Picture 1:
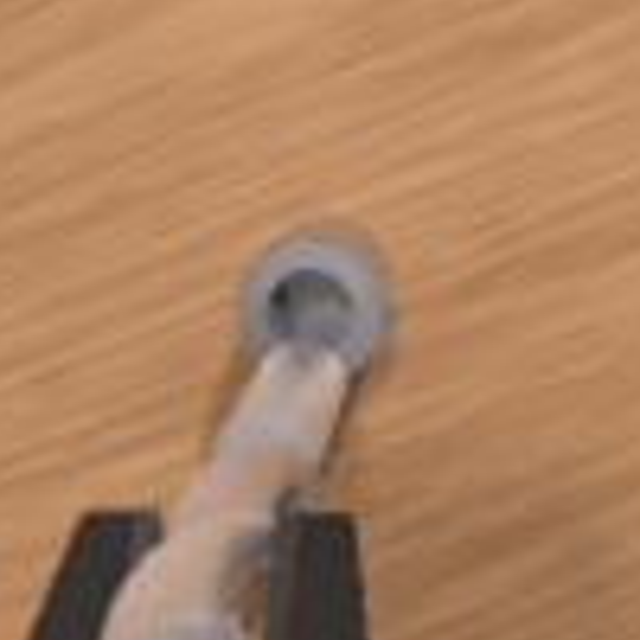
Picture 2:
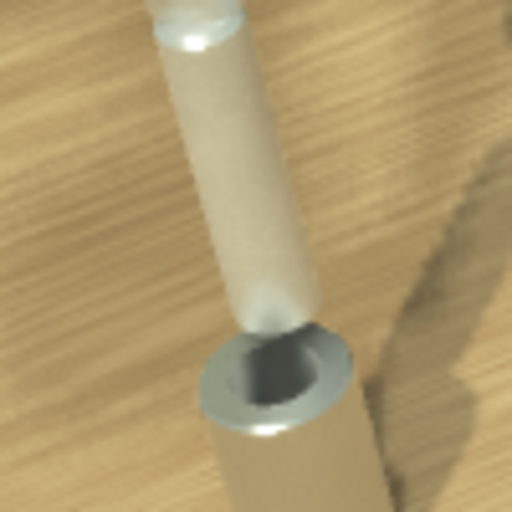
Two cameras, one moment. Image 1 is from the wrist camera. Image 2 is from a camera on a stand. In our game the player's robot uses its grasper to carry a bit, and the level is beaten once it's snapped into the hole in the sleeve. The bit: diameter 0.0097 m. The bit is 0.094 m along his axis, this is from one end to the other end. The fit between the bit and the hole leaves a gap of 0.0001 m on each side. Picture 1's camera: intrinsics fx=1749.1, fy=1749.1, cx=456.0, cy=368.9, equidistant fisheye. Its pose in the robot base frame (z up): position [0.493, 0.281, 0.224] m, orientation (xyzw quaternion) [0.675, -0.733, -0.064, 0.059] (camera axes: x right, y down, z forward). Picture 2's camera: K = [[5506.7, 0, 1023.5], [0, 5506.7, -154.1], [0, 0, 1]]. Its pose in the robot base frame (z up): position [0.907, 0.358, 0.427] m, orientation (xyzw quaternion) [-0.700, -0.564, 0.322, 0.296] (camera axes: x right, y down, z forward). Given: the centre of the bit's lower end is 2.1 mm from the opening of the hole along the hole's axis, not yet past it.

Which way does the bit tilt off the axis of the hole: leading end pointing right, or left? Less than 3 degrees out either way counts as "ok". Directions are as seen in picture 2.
ok
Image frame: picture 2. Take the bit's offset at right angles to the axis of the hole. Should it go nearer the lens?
Yes
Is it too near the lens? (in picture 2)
No
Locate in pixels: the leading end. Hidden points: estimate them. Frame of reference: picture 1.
(302, 381)
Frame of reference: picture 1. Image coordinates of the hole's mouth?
(309, 312)
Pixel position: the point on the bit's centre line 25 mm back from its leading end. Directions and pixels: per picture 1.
(281, 427)
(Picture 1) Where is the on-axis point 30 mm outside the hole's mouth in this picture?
(284, 356)
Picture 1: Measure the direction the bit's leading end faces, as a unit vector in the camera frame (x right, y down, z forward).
[0.00, -0.17, 0.98]
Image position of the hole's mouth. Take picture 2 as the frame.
(274, 373)
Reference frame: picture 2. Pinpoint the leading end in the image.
(279, 310)
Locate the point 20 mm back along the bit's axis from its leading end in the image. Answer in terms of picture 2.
(241, 172)
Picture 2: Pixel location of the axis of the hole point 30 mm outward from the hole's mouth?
(216, 165)
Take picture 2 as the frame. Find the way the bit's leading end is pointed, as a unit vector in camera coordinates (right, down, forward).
[0.12, 0.78, 0.62]
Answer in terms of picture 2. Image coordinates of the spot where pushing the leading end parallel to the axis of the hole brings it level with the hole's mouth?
(283, 324)
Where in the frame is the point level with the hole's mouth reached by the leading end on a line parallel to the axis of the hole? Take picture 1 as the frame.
(304, 378)
